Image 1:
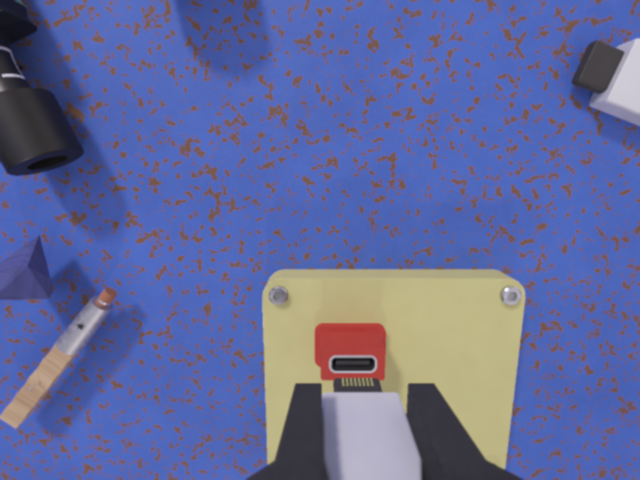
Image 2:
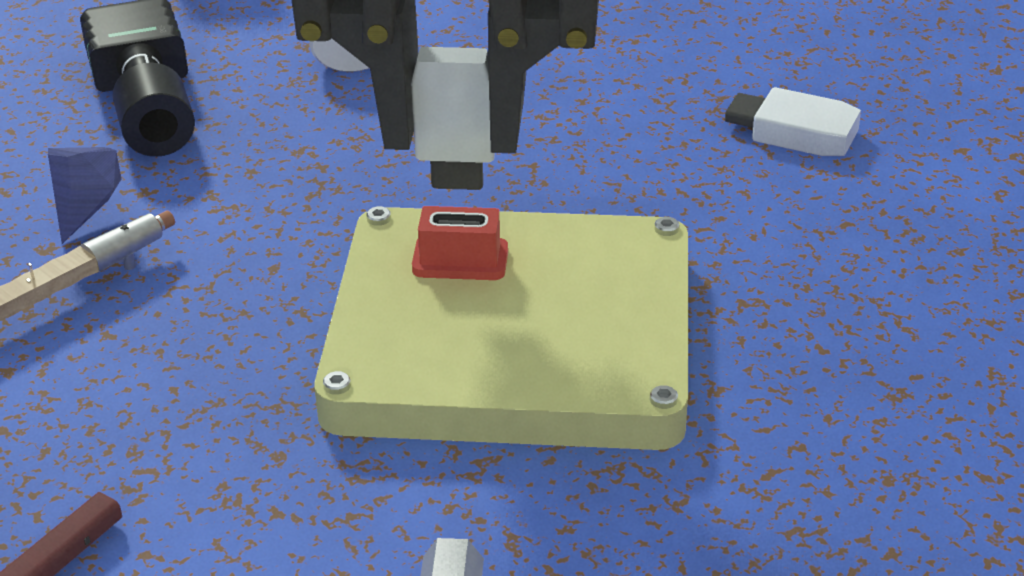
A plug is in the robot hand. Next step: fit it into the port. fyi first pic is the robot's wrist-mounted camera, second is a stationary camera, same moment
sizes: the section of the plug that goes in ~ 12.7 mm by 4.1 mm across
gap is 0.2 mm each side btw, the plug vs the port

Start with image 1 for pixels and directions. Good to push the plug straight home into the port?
Yes. It's lined up and straight, so slide it straight in.
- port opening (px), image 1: [353, 364]
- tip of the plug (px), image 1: [356, 384]
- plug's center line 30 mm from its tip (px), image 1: [371, 474]
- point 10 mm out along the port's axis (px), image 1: [356, 383]
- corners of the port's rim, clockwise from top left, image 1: [331, 357], [375, 357], [374, 371], [331, 371]
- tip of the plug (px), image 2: [457, 185]
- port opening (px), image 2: [458, 219]
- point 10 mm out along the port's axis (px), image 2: [457, 186]
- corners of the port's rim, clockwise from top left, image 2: [433, 213], [486, 215], [484, 225], [431, 223]
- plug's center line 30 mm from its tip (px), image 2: [453, 79]
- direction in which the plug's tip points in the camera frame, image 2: [0.01, 0.79, 0.61]
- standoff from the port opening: 10 mm
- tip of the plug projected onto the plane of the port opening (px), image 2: [458, 219]
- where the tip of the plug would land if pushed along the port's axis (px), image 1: [353, 364]
